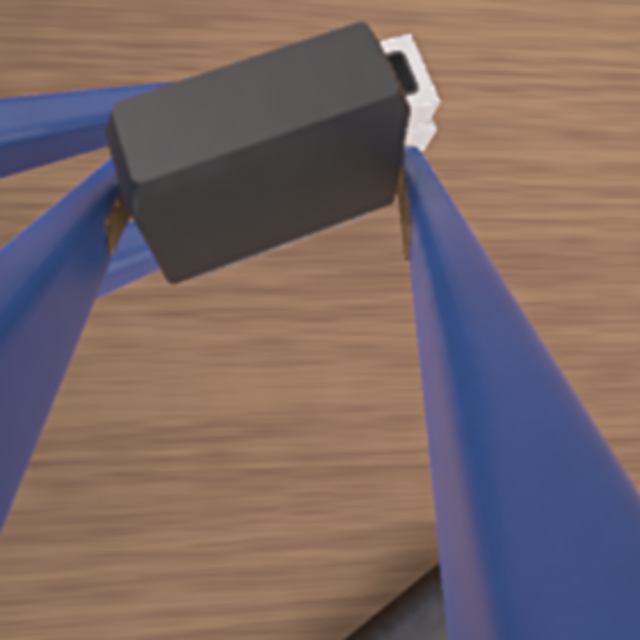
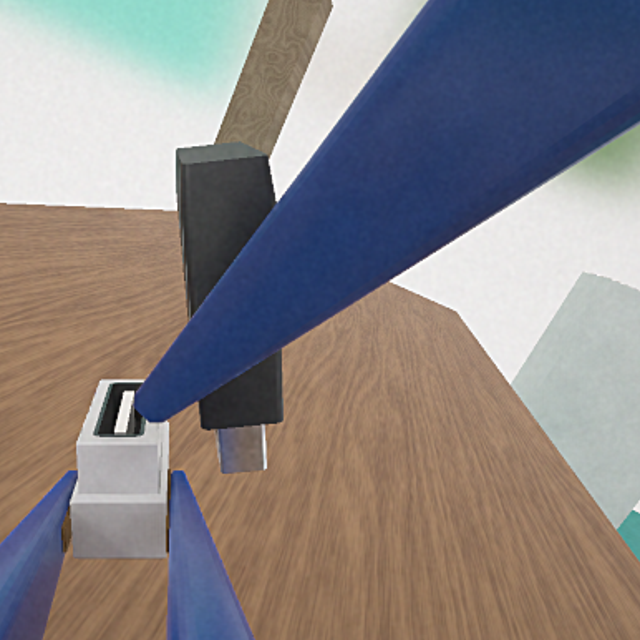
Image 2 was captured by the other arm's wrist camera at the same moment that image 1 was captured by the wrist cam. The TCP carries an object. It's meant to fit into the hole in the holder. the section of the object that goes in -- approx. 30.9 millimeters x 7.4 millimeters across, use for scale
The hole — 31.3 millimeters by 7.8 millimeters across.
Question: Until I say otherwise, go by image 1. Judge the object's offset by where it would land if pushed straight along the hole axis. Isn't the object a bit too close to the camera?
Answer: Yes

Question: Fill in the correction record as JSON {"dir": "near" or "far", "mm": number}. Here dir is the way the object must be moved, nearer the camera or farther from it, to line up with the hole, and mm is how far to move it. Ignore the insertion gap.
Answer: {"dir": "far", "mm": 27.1}

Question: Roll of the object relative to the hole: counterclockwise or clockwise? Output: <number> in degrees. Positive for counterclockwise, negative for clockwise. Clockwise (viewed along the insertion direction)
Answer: 1.2

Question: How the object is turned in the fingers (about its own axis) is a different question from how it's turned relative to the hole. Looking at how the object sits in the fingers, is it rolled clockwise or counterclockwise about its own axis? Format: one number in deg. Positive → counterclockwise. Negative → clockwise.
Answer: 22.2

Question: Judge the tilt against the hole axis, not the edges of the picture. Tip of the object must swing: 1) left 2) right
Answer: 1

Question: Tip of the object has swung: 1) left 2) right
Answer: 2
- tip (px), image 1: (275, 228)
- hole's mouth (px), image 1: (329, 93)
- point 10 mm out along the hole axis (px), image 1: (336, 69)
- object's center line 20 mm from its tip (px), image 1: (268, 182)
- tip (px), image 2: (234, 429)
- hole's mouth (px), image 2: (124, 406)
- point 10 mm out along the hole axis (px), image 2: (123, 359)
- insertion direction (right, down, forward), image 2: [0.00, 0.94, 0.35]
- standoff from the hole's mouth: 0.0018 m
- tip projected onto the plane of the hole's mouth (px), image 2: (233, 438)
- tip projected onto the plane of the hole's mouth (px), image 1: (274, 231)
